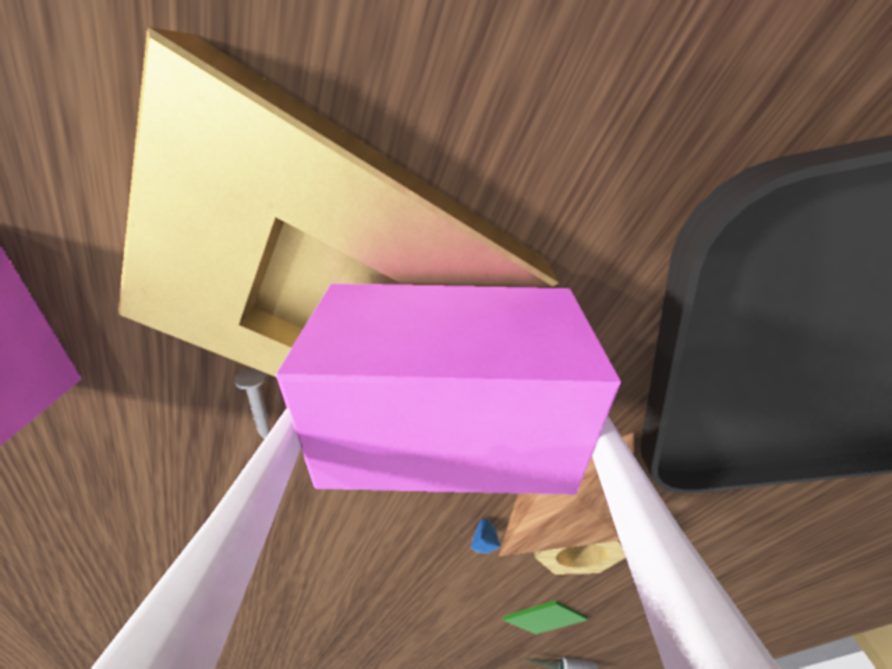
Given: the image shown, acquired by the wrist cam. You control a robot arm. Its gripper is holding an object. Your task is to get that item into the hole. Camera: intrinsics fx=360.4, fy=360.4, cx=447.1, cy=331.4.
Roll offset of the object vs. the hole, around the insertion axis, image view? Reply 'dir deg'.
ccw 31

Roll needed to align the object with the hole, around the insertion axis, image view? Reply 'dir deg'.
cw 31

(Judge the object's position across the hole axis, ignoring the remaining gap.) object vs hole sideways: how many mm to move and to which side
23.6 mm, left

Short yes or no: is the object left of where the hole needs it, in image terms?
No

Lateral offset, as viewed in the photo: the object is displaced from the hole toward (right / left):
Right
